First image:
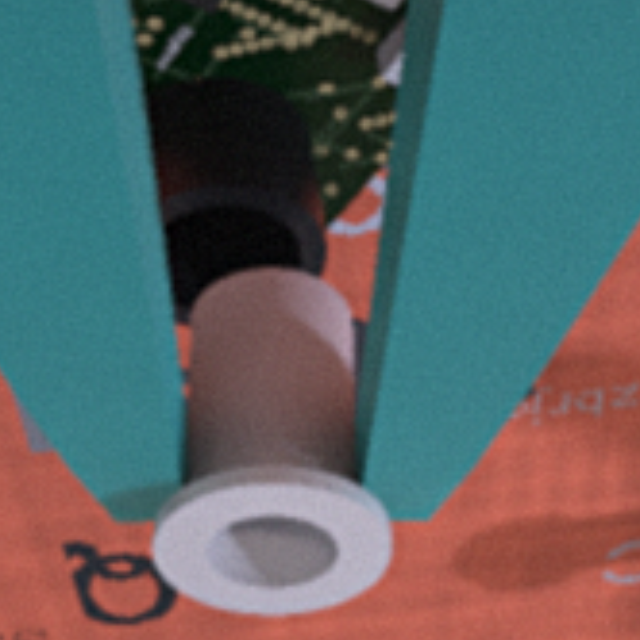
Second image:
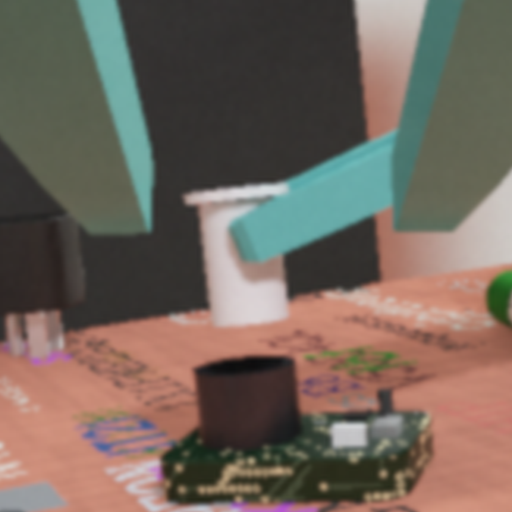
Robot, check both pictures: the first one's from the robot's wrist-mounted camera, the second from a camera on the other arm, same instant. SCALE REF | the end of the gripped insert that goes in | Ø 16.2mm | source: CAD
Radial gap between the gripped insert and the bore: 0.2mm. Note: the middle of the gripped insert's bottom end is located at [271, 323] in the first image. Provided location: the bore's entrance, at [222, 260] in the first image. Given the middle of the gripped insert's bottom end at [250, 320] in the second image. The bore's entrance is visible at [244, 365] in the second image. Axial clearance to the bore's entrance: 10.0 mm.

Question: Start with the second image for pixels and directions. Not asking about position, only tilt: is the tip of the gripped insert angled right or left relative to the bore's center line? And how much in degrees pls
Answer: 0°
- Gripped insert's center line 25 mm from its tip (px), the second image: [237, 202]
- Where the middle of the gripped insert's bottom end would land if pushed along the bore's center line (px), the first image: [262, 250]
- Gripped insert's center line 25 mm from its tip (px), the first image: [272, 528]
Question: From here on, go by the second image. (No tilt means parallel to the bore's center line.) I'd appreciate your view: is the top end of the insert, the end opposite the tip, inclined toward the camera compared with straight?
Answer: No
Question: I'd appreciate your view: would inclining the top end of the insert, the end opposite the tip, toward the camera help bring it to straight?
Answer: Yes
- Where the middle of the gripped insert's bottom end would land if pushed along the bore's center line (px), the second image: [255, 367]
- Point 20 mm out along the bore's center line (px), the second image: [234, 272]
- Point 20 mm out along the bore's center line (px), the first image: [237, 412]
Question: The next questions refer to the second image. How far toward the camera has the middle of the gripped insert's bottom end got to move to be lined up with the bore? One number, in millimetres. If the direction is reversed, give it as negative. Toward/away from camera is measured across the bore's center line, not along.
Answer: -3.8
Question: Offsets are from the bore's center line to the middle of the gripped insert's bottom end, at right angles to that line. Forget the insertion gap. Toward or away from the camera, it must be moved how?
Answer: Away from the camera
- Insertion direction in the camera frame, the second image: [0.10, 0.99, 0.11]
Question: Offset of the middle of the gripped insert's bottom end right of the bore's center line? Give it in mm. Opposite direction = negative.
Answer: 2.3
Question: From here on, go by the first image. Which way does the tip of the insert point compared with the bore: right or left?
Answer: Right
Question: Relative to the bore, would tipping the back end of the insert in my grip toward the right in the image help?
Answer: Yes
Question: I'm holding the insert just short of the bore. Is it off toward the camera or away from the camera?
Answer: It's off toward the camera.
